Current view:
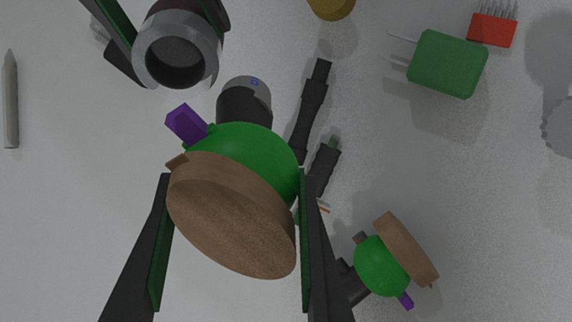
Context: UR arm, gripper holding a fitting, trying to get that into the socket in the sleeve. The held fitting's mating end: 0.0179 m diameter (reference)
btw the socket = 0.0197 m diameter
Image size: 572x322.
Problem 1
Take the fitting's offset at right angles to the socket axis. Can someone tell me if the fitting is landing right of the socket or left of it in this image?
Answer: It's landing right of it.

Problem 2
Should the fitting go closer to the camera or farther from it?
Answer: Closer

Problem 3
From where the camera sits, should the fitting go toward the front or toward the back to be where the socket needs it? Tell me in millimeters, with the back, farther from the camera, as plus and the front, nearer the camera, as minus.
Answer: -6.5 mm
